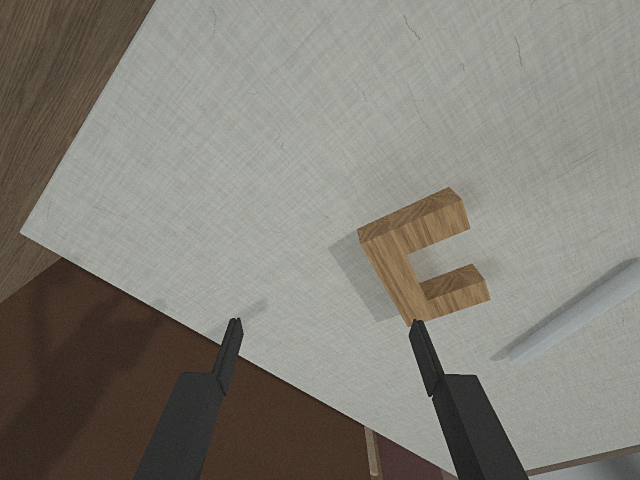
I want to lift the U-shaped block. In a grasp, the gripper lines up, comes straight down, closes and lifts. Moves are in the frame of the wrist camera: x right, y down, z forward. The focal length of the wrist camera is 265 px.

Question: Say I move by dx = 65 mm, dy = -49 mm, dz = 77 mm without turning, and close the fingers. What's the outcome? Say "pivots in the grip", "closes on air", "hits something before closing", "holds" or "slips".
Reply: holds

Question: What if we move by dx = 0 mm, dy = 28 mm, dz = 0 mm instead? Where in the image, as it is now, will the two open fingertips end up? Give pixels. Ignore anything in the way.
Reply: [241, 377] and [409, 379]

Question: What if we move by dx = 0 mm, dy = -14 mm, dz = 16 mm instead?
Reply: [250, 293] and [401, 295]

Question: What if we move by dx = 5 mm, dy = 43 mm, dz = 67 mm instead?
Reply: [272, 352] and [387, 353]

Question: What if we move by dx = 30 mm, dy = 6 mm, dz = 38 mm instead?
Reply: [302, 316] and [435, 317]
